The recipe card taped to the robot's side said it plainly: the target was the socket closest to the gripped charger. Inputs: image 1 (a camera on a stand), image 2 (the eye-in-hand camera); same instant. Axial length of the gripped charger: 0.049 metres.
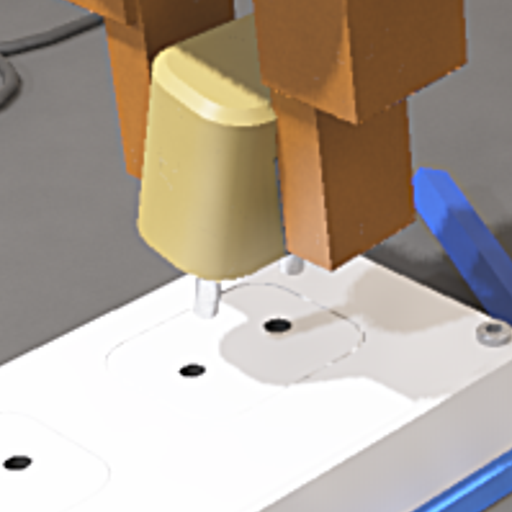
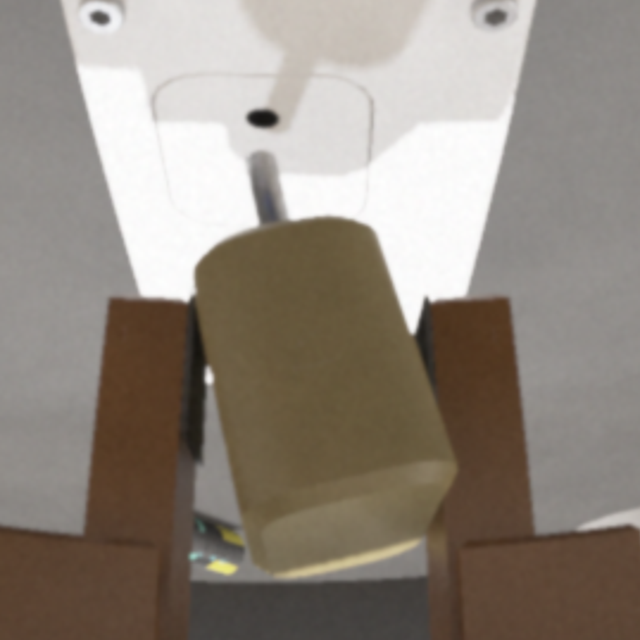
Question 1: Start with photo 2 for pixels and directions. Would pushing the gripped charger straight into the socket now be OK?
No. Swing the gripped charger's tail end 13° to the left, pivoting on its leading end. Shift the gripped charger 4 mm further from the camera. Then push it straight in.
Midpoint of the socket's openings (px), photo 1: (235, 347)
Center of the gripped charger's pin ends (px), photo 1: (248, 290)
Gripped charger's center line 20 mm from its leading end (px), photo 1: (261, 196)
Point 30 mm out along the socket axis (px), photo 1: (226, 187)
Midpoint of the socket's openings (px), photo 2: (265, 158)
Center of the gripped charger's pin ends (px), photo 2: (261, 197)
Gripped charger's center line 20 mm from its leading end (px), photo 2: (293, 323)
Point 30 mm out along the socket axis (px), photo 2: (258, 343)
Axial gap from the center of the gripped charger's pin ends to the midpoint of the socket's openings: 9 mm
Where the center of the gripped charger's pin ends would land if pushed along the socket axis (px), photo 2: (263, 143)
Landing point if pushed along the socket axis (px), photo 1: (251, 339)
